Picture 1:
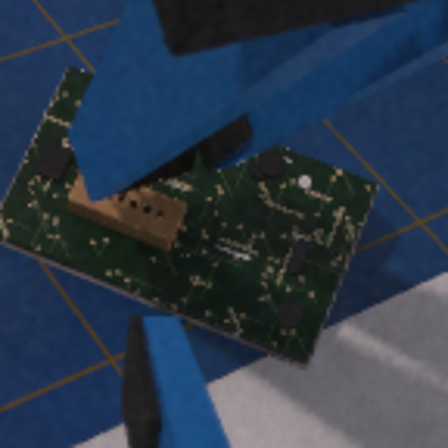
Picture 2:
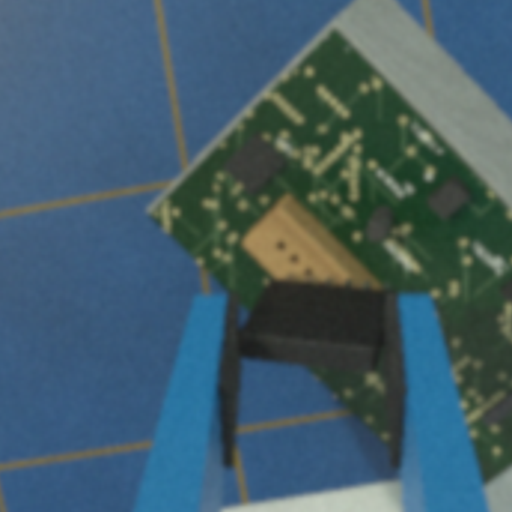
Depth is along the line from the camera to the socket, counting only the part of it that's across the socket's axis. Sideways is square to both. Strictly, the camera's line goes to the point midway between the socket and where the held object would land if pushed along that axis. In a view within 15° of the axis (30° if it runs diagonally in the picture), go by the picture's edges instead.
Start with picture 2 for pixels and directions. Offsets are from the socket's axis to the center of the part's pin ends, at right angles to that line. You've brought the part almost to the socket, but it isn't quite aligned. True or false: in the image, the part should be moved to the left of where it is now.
True
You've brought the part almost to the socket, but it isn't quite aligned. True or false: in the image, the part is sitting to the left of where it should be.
False
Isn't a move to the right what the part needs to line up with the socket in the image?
No
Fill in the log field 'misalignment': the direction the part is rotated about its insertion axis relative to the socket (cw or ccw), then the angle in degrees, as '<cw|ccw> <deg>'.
ccw 42.6
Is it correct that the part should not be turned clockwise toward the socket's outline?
No
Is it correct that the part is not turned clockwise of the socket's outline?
Yes
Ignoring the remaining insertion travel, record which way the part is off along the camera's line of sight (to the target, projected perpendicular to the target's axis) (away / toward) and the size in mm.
Toward, 2.9 mm
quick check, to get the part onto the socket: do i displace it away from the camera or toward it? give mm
away from the camera, 2.9 mm
